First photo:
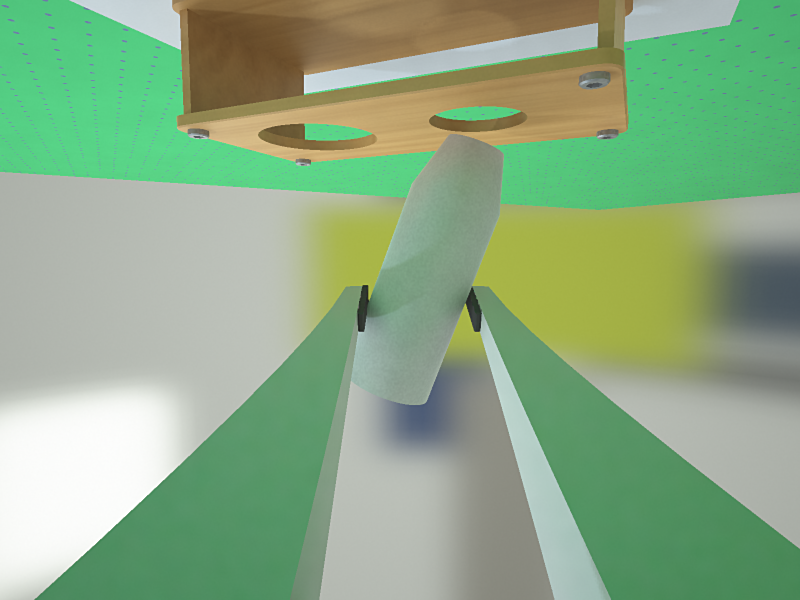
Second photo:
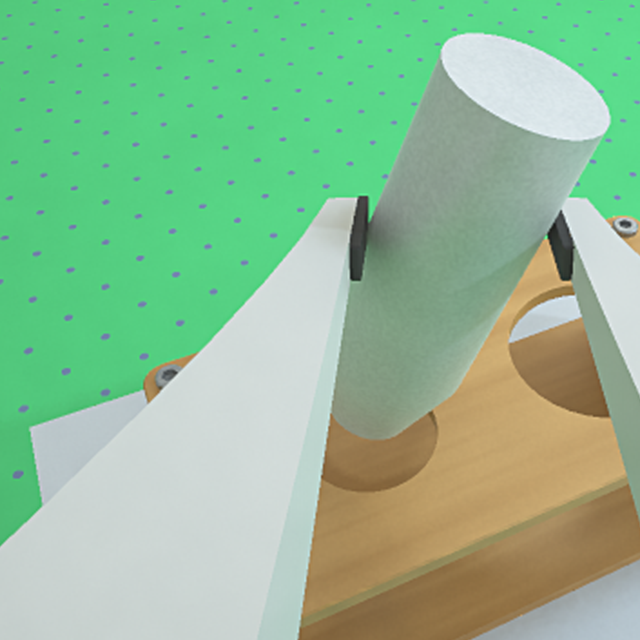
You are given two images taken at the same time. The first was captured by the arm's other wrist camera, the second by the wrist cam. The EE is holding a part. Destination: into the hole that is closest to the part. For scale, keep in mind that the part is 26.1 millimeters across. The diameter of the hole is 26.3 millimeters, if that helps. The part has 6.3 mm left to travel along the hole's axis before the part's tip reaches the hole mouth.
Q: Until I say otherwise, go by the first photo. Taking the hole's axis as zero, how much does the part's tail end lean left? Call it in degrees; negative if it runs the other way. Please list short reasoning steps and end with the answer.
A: Leading end at (476, 145)
50 mm back along its center line: (412, 313)
If it were straight, that would be at (473, 325)
The difference has a component of 61.1 px left
At about 3.49 px/mm, that's 61.1 / 3.49 = 17.5 mm
Its tail end leans asin(17.5 / 50) = 20° that way, so its leading end points right
So: 20

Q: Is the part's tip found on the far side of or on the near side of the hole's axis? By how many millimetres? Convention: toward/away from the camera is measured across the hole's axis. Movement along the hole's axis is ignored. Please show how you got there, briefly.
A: The first photo: leading end at (476, 145), hole at (477, 120)
The second photo: leading end at (368, 403), hole at (369, 431)
Let g be the gap along the axis, d the offset away from the first photo's camera, and s the offset to the right in the first photo
s ≈ -0.3 mm
In the first photo it looks 6.6 mm out along the axis: 0.97 g + 0.24 d = 6.6
In the second photo it looks 5.1 mm out along the axis: 0.6 g + 0.8 d - 0.04 s = 5.1
Solving: g = 6.4 mm, d = 1.5 mm
So: far side, 1.5 mm
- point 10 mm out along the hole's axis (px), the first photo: (476, 158)
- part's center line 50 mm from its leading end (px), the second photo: (467, 202)
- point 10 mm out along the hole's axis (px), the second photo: (366, 398)
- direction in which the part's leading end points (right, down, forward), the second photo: [-0.35, 0.74, 0.57]
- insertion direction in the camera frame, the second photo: [0.00, 0.76, 0.65]
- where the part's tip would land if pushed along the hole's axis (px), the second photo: (369, 424)
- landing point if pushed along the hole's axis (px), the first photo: (476, 122)
